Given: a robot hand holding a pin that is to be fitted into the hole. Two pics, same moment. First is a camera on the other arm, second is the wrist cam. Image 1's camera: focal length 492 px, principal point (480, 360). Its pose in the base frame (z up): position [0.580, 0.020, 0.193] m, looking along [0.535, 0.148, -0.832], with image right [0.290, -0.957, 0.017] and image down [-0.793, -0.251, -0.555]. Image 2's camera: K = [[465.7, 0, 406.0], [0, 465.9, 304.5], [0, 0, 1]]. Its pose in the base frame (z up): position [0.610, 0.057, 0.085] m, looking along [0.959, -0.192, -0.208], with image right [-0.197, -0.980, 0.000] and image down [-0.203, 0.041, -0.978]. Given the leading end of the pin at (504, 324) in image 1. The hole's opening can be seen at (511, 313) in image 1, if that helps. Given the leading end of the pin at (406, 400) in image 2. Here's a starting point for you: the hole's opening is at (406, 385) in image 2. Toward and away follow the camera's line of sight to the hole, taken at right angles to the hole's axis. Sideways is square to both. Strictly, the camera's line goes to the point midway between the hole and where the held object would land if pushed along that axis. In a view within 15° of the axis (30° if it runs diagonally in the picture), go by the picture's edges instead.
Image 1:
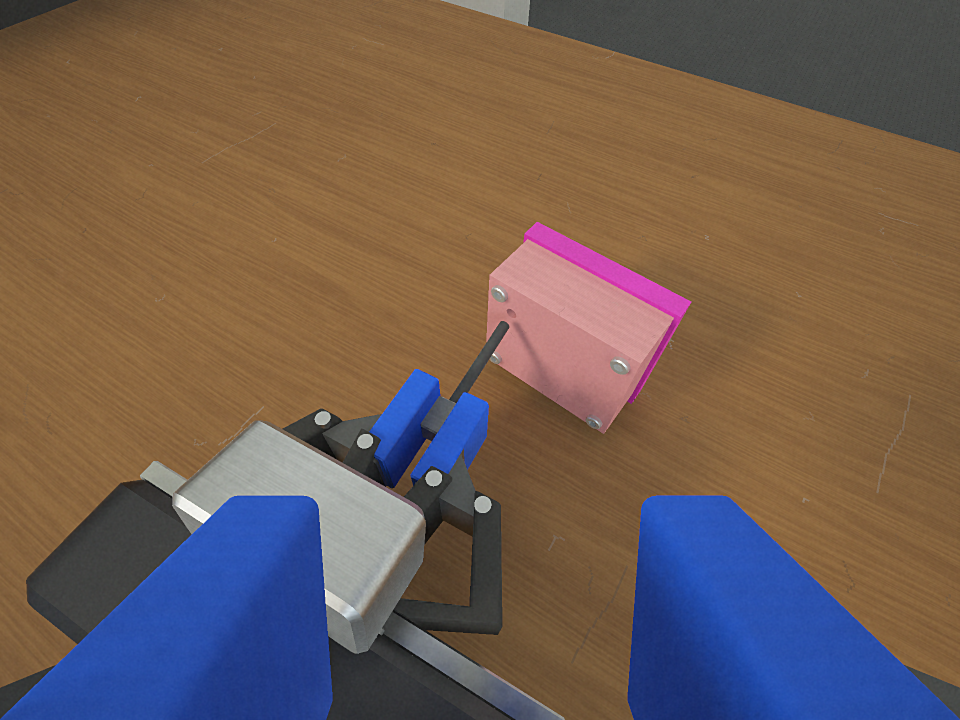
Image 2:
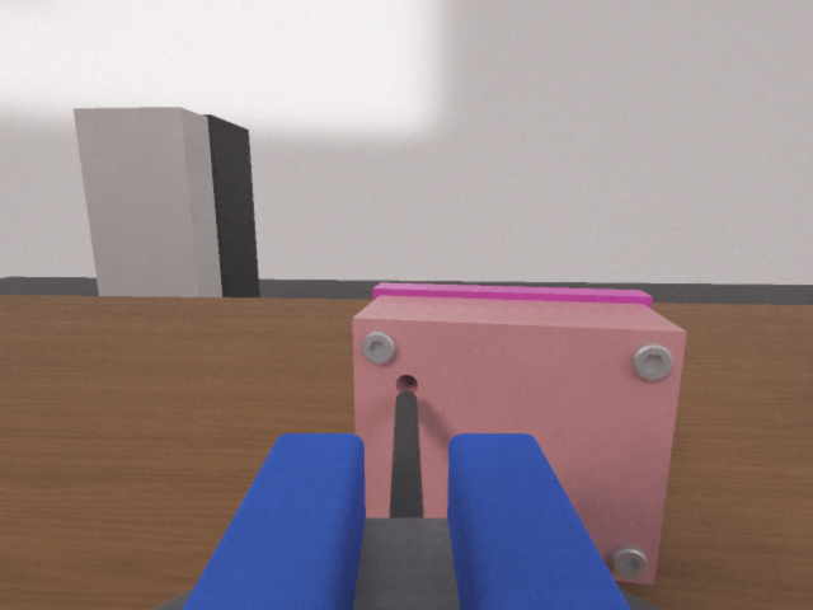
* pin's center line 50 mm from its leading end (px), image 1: (434, 433)
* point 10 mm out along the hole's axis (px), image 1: (495, 330)
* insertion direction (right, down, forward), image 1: [0.62, -0.65, 0.45]
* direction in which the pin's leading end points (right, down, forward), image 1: [0.47, -0.73, 0.50]
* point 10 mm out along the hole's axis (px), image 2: (397, 405)
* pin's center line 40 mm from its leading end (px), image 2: (406, 556)
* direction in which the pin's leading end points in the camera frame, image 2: [0.00, -0.21, 0.98]
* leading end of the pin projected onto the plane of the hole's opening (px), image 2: (411, 390)
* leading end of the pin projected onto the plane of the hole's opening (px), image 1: (513, 316)
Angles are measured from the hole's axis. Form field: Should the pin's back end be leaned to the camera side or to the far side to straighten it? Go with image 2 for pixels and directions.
The back end should be leaned 4° to the far side.
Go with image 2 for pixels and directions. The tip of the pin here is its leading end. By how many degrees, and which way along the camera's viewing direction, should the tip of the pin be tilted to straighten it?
4° toward the camera
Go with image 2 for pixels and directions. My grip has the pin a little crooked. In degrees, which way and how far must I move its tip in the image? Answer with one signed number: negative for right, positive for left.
-9°
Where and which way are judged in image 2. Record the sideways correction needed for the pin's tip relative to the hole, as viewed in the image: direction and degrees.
Right, 9°
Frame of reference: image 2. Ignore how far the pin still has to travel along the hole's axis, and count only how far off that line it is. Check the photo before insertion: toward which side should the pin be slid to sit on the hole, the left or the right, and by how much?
The left, 1.2 mm
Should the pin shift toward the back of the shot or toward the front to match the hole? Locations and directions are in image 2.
Toward the front
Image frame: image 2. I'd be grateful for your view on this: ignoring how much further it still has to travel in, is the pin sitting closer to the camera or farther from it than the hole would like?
farther
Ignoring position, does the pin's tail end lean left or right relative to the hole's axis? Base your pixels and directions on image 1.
right
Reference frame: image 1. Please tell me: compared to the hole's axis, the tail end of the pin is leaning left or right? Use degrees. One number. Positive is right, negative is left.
9
